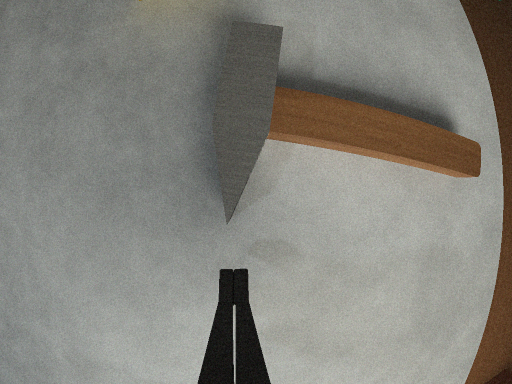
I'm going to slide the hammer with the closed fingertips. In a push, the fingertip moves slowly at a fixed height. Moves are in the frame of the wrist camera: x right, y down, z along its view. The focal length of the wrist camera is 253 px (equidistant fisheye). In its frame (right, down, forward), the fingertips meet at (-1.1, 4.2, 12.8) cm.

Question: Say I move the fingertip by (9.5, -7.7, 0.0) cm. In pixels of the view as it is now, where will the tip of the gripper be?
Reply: (400, 130)

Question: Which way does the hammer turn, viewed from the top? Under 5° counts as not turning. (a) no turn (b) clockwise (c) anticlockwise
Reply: c

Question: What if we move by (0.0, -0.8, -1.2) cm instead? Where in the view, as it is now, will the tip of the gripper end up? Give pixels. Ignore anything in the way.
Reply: (231, 262)

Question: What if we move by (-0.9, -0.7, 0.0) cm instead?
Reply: (217, 258)
